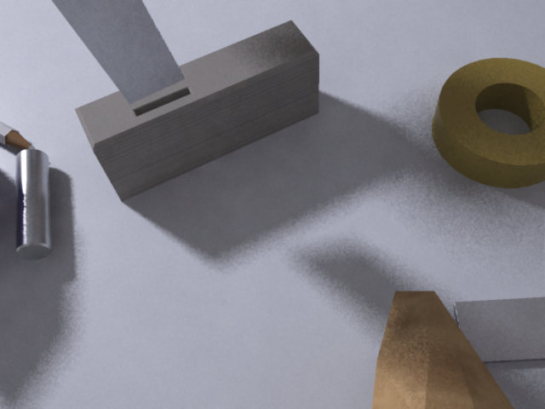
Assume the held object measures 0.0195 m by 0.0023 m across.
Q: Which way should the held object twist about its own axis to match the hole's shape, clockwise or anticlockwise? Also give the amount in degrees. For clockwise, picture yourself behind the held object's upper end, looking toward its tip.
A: anticlockwise, 6.6°
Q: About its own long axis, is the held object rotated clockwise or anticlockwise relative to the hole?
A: clockwise
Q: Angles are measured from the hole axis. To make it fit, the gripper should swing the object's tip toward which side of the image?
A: Left
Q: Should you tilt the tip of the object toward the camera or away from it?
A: toward
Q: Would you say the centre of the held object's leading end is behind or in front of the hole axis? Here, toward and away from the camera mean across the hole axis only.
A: in front
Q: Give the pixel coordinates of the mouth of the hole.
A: [162, 101]
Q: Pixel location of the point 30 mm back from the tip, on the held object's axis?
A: [115, 25]
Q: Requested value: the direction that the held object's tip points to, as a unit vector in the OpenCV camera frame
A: [0.19, 0.40, 0.90]
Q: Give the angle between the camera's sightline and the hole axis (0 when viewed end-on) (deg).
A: 43.9°
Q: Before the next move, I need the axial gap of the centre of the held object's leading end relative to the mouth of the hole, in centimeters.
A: 1.04 cm
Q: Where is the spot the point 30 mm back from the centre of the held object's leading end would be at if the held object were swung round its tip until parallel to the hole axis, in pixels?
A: [130, 14]
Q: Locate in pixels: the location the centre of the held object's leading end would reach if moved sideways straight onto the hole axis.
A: [155, 79]
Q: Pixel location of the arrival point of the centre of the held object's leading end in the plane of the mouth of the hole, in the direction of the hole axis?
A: [163, 110]
